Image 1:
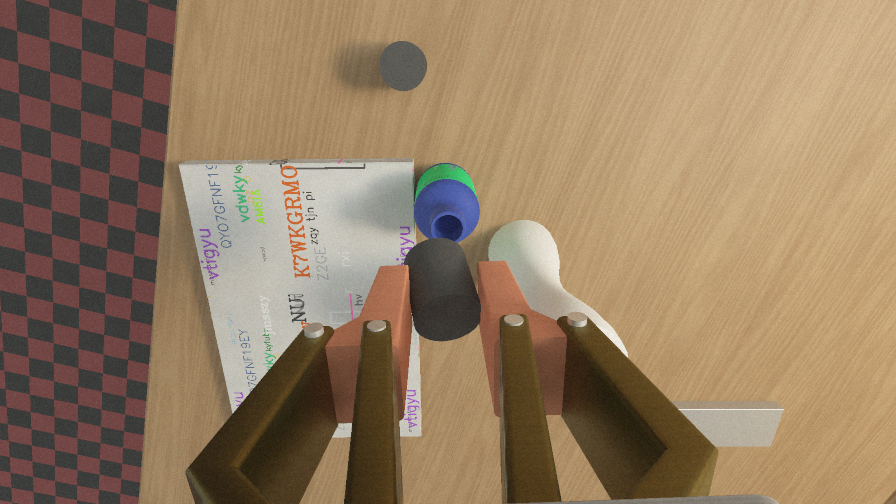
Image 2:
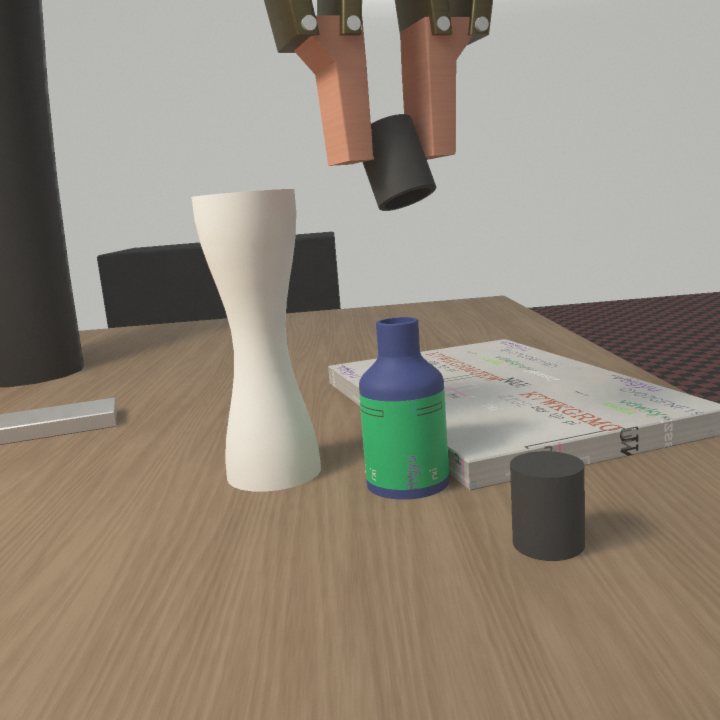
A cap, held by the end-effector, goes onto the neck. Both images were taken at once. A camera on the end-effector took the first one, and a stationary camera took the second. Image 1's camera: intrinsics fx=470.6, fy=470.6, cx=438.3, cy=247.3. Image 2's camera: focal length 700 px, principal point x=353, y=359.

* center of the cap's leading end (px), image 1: x=434, y=261
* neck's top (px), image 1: x=448, y=228
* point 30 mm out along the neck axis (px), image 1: x=450, y=254
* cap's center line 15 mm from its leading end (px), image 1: x=441, y=291
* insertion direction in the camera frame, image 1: [-0.01, -0.37, 0.93]
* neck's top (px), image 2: x=396, y=320
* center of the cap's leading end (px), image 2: x=407, y=198
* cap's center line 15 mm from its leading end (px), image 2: x=394, y=160
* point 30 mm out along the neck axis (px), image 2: x=391, y=240
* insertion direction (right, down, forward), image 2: [0.08, 0.97, 0.22]
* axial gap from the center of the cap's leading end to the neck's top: 44.4 mm
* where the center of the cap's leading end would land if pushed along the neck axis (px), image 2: x=415, y=319
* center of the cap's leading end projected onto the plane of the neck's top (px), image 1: x=434, y=221
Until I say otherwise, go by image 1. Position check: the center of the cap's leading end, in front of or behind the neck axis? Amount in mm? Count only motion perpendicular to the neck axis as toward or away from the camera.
in front, 3.8 mm
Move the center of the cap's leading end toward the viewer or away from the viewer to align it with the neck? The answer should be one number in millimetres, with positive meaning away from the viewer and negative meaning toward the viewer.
3.8
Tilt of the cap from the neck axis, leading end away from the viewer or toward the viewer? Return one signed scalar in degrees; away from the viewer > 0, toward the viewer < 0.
-19
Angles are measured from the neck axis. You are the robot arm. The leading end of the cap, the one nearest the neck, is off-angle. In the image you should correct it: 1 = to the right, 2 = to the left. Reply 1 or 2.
1
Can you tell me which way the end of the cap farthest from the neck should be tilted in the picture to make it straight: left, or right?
Left
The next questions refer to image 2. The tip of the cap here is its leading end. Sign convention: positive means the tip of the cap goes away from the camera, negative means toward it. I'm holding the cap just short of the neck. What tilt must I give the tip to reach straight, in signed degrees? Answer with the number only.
15
